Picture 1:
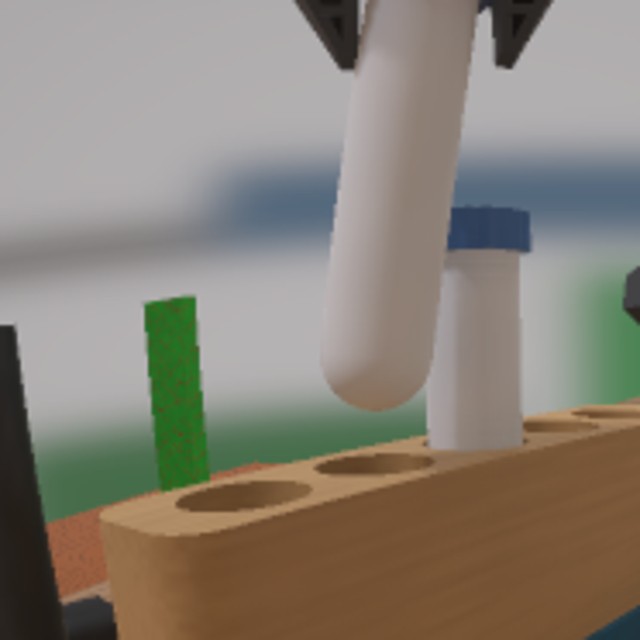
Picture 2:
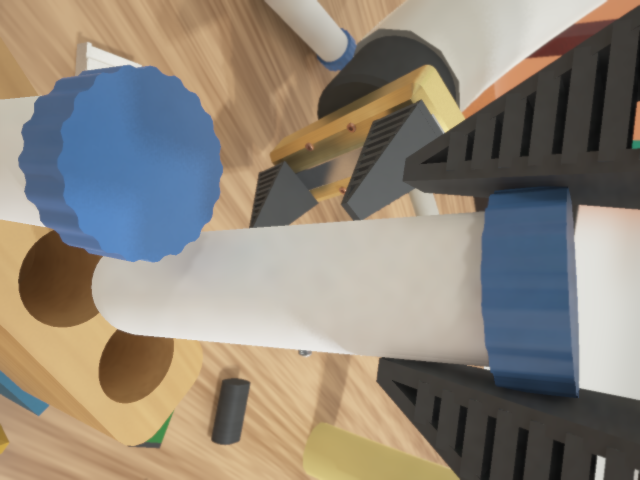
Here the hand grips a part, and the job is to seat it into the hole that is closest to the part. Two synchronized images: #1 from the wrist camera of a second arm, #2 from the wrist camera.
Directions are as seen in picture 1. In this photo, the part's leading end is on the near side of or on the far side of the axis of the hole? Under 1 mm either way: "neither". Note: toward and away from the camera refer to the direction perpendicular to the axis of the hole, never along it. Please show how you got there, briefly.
Picture 1: tip at (370, 409), hole at (374, 464)
Picture 2: tip at (115, 284), hole at (73, 276)
Let g be the gap along the axis, d the offset away from picture 1's camera, and s the offset to the right in picture 1
s ≈ -0.3 mm
In picture 1 it looks 12.3 mm out along the axis: 0.98 g + 0.18 d = 12.3
In picture 2 it looks 10.4 mm out along the axis: 0.53 g - 0.82 d - 0.21 s = 10.4
Solving: g = 13.3 mm, d = -4.0 mm
Answer: Near side

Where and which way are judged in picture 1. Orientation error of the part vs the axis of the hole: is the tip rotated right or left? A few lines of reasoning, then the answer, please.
Tip at (370, 409)
50 mm back along its center line: (395, 189)
If it were straight, that would be at (361, 189)
The difference has a component of 34.3 px right
At about 4.54 px/mm, that's 34.3 / 4.54 = 7.6 mm
Its tail end leans asin(7.6 / 50) = 9° that way, so its tip points left
Answer: Left
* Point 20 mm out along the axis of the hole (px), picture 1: (370, 378)
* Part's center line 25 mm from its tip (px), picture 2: (181, 285)
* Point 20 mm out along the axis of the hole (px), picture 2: (118, 287)
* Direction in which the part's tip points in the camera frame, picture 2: [-0.86, 0.04, 0.51]
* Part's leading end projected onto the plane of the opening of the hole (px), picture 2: (87, 277)
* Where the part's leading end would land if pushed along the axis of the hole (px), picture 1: (373, 467)

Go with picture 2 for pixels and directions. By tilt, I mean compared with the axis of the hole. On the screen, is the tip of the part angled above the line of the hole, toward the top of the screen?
No
